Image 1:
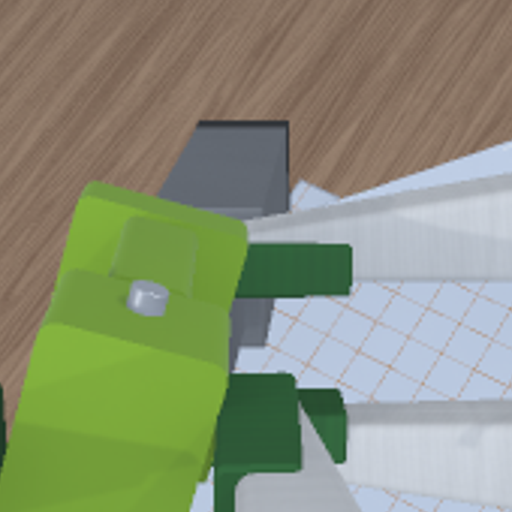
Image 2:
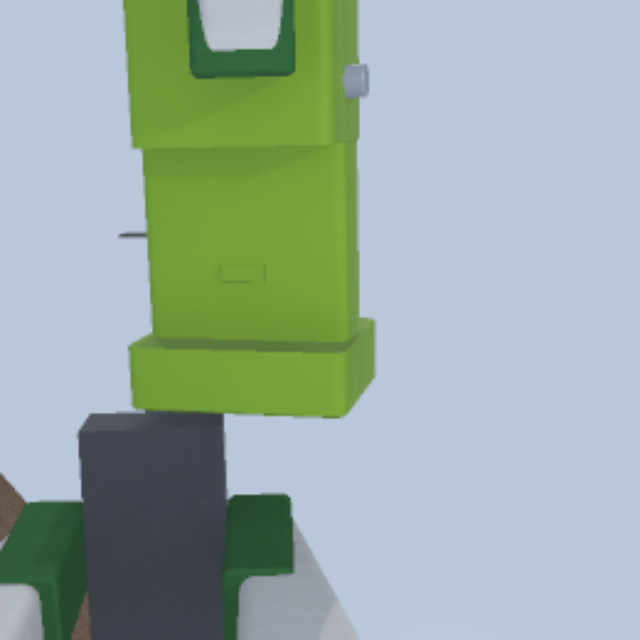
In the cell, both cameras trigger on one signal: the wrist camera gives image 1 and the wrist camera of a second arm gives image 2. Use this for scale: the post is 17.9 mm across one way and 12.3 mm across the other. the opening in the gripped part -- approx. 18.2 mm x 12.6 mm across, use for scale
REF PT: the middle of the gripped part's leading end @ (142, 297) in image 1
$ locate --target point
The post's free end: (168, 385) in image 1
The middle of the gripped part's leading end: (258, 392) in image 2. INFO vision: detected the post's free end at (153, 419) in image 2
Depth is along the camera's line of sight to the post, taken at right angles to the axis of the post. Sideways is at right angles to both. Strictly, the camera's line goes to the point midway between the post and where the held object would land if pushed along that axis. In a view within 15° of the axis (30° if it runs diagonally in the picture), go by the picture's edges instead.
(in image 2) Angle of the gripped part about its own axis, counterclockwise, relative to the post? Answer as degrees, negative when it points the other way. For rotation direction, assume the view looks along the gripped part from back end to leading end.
-17.1
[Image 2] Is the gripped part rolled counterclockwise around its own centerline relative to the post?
No
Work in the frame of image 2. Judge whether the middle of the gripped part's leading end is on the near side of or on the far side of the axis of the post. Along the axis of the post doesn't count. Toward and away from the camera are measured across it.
Far side
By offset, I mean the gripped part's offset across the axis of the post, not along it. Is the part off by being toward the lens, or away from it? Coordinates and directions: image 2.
Away from the lens, 2 mm.
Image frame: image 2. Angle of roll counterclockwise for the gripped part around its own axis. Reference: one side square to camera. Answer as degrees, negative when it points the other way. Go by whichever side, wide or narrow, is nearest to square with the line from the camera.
-16.2
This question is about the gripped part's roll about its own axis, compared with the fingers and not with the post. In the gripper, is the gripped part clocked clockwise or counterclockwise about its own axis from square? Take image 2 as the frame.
Clockwise
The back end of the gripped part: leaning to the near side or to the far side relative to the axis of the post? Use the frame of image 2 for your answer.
Near side
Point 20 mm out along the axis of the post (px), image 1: (145, 448)
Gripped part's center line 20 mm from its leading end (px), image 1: (129, 351)
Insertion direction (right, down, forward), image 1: [0.04, -0.26, 0.96]
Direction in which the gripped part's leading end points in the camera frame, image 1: [-0.04, -0.26, 0.96]
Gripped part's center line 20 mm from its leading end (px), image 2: (253, 240)
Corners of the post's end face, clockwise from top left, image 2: (90, 413), (223, 408), (222, 426), (77, 432)
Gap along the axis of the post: 3 mm
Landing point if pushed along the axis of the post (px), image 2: (259, 411)
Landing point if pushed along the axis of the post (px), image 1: (145, 291)
